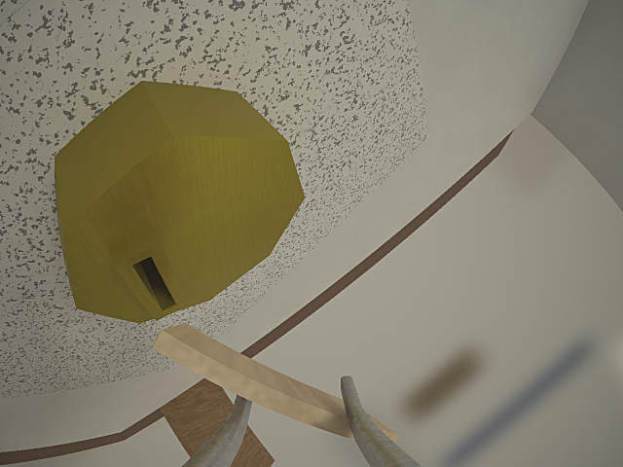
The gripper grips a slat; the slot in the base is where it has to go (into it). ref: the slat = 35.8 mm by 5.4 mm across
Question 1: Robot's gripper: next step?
Tilt the slat's back end 32.2 degrees left and 10.8 degrees toward the camera, pivoting on its tip. Turn it 14.5 degrees clockwise, as seen from its back end. Shift the slat 2 mm right. Then push it straight in.
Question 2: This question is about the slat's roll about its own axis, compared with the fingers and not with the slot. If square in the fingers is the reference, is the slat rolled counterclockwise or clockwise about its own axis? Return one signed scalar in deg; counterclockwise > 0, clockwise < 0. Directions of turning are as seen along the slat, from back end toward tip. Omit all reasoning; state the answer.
-23.1
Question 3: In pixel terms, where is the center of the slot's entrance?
(157, 289)
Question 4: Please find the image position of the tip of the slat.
(171, 332)
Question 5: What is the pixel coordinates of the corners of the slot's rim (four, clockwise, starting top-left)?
(132, 266), (151, 257), (176, 305), (163, 312)
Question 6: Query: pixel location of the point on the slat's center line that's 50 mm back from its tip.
(313, 403)
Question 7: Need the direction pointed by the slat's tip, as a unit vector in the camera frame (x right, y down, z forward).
[-0.87, -0.49, -0.10]
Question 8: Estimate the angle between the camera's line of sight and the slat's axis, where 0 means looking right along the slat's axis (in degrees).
81.6 degrees
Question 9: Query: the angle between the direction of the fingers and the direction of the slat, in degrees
91.2 degrees
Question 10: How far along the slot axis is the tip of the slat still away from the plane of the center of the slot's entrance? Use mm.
15 mm
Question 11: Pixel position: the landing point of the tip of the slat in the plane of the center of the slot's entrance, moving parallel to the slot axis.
(151, 292)
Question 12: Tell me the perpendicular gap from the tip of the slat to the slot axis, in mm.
2 mm
